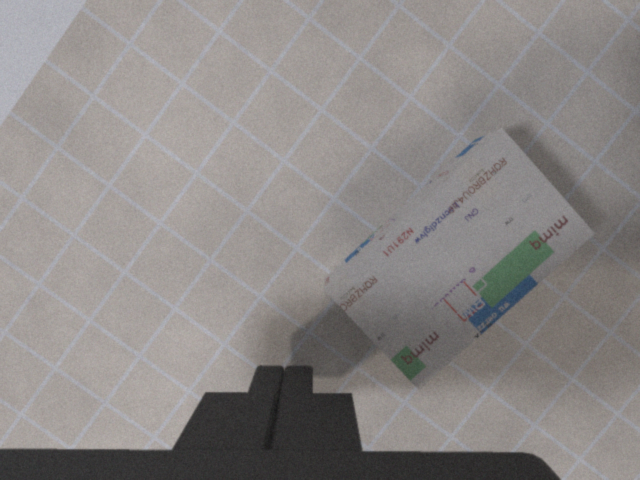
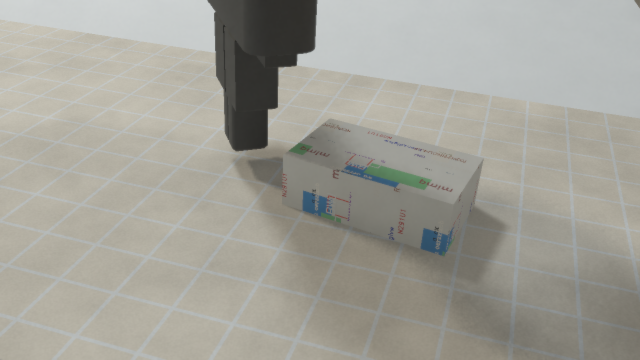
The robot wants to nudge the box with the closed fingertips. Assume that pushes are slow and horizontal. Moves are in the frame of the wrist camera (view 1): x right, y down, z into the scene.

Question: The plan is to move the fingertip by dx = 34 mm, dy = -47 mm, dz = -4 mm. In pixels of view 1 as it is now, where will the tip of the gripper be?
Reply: (387, 245)

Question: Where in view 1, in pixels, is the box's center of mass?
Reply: (448, 257)

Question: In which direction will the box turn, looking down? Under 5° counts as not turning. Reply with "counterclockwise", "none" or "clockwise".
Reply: clockwise

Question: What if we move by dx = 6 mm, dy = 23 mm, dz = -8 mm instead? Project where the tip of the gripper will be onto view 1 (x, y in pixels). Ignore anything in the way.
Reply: (300, 466)

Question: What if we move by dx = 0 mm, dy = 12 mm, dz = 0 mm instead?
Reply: (284, 422)
